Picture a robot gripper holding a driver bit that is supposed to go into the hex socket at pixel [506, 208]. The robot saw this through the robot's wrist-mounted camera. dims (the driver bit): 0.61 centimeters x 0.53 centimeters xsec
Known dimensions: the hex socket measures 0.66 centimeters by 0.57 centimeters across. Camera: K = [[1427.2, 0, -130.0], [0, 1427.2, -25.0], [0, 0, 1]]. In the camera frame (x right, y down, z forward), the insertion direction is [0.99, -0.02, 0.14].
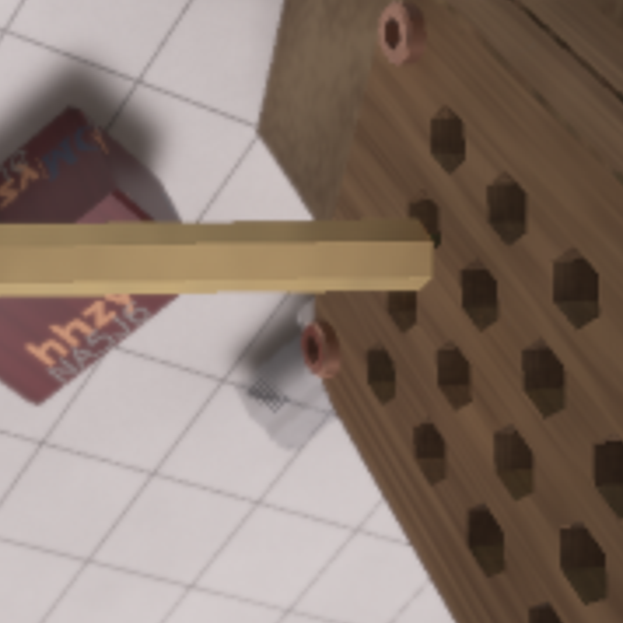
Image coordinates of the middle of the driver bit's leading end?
(422, 254)
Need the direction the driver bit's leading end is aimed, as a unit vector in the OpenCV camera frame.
[1.00, -0.01, 0.05]
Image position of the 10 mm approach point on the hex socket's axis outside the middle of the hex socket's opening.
(394, 213)
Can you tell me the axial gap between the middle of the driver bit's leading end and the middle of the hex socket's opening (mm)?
4.8
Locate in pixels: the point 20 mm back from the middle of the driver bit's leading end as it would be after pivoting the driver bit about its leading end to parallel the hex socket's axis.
(202, 265)
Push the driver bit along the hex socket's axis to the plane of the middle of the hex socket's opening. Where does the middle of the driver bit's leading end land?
(474, 251)
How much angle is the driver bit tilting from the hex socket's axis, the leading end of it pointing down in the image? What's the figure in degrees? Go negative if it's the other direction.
+2
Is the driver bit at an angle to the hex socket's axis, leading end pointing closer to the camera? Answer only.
Yes
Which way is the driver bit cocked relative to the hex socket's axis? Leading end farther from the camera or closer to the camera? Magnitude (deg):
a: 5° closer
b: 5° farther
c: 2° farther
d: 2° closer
a
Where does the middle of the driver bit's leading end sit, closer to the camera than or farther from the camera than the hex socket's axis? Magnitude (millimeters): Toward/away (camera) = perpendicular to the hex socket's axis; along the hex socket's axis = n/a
5.8 mm farther
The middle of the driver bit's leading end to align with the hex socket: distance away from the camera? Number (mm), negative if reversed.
-5.8
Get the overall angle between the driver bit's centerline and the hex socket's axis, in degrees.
6
